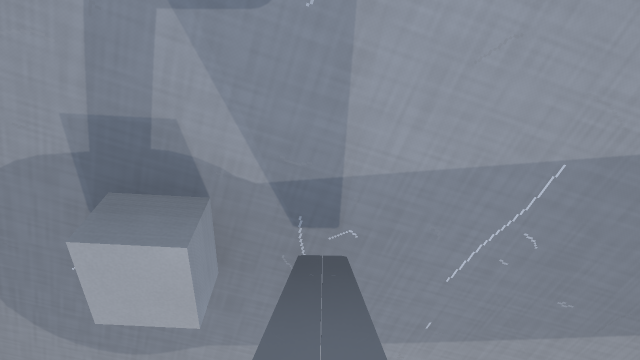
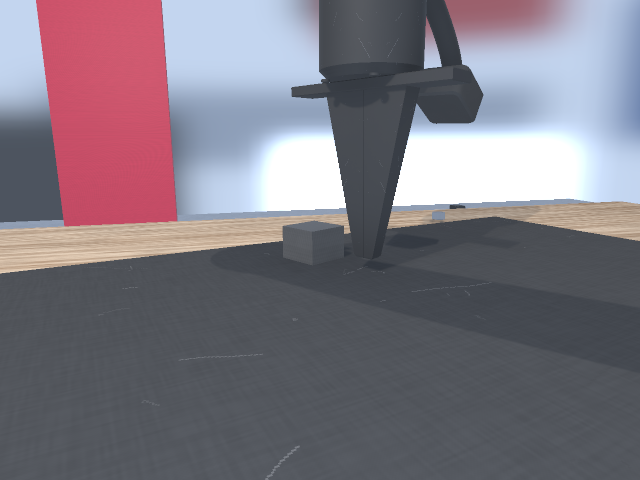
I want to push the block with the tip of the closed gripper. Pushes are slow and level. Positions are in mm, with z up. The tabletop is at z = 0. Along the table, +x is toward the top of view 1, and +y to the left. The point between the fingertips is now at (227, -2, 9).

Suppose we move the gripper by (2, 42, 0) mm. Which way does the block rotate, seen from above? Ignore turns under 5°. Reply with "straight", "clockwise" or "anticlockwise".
straight

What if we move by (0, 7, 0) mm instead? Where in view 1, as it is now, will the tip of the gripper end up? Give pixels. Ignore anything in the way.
(298, 263)

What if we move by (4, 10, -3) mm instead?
(288, 246)

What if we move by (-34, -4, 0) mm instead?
(333, 339)

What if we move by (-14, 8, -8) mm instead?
(299, 278)
